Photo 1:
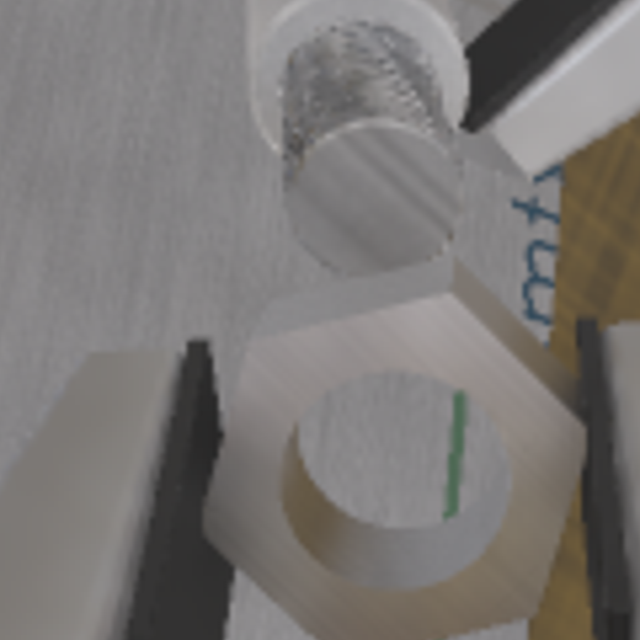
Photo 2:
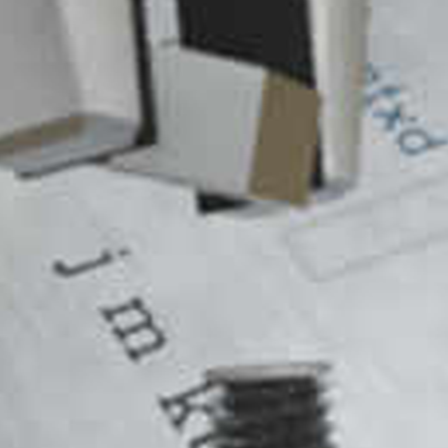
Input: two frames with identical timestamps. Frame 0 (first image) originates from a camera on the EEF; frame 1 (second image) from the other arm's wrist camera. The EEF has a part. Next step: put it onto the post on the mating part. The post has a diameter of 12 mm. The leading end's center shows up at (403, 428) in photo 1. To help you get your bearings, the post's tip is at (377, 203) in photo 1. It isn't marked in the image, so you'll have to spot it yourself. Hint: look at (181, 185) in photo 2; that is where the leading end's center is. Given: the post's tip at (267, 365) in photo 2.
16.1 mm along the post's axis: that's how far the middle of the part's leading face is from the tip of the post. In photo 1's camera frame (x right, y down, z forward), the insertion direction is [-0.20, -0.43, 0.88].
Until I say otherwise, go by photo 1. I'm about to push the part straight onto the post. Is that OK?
Not yet. Tilt the part's rear end 4.7° right and 14.2° farther from the camera, pivoting on its leading end. Move the part 8 mm closer to the camera. Then guide it straight on.
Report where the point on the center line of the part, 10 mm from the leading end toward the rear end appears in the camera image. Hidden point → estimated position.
(396, 480)
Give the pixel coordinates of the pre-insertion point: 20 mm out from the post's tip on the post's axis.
(398, 344)
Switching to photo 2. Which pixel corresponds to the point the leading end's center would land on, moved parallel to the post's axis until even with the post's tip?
(200, 368)
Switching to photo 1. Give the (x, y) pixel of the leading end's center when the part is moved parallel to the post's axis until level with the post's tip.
(386, 309)
